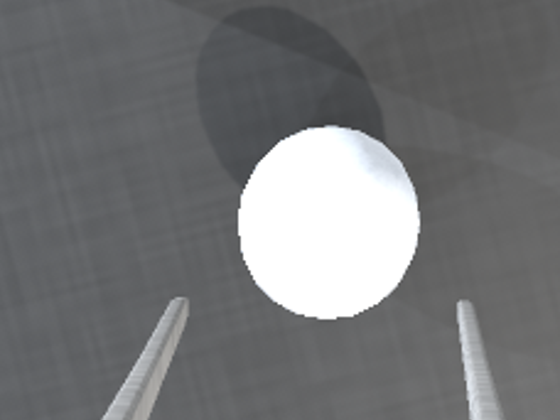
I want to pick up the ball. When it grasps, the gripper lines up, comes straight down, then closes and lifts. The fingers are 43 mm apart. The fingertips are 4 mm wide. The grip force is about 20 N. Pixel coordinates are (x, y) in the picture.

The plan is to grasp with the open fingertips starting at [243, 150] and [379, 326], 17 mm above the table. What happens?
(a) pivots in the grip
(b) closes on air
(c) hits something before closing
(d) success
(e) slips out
d
